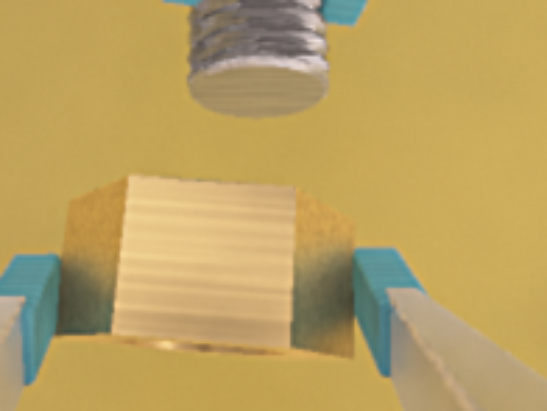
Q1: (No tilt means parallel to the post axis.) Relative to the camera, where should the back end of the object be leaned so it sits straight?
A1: Toward the camera
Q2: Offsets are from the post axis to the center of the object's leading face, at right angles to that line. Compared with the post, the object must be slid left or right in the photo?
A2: Right
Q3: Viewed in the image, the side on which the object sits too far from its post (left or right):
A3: Left
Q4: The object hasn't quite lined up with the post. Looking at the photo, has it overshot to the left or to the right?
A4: It has overshot to the left.
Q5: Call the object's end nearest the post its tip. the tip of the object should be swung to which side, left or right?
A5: left
